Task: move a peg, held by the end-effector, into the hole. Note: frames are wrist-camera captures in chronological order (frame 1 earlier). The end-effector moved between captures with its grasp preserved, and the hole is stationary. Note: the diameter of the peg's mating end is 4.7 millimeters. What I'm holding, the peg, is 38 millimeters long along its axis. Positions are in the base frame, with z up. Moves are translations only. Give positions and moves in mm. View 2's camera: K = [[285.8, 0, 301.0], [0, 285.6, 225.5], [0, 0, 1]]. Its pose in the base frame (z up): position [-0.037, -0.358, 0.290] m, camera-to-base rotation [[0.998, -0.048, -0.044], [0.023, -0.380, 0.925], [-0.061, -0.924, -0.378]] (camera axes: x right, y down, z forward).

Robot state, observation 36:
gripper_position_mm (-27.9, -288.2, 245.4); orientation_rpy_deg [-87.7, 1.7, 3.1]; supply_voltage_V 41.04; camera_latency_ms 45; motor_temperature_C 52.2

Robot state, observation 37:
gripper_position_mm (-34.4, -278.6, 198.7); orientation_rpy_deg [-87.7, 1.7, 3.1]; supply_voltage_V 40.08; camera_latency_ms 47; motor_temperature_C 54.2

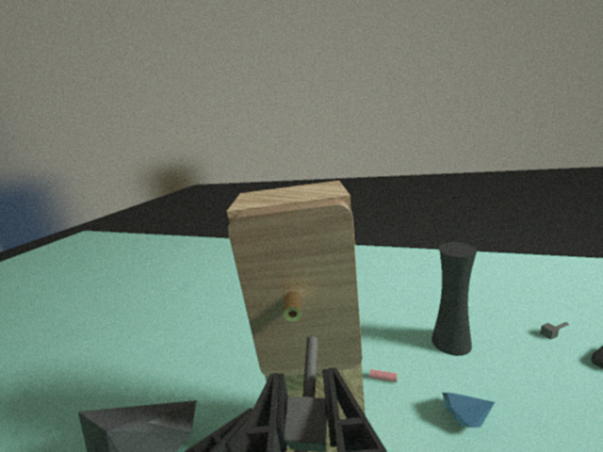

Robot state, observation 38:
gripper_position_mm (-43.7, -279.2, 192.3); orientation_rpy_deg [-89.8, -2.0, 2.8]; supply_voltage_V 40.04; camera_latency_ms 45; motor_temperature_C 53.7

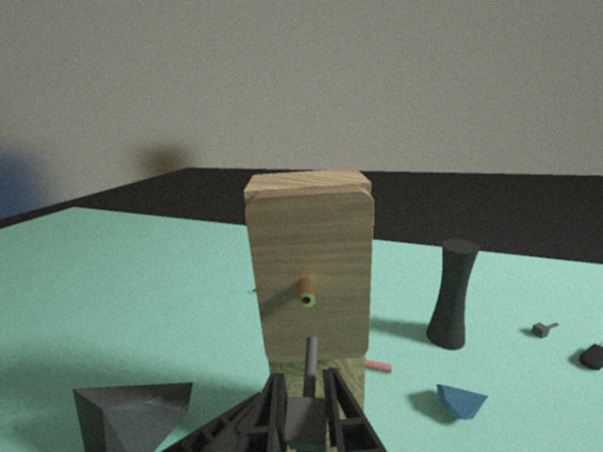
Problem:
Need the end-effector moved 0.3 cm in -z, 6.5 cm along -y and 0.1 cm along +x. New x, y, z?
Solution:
(-42.7, -344.2, 189.3)
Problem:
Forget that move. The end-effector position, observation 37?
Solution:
(-34.4, -278.6, 198.7)
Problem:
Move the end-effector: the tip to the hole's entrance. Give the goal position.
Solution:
(-47.0, -240.0, 182.9)
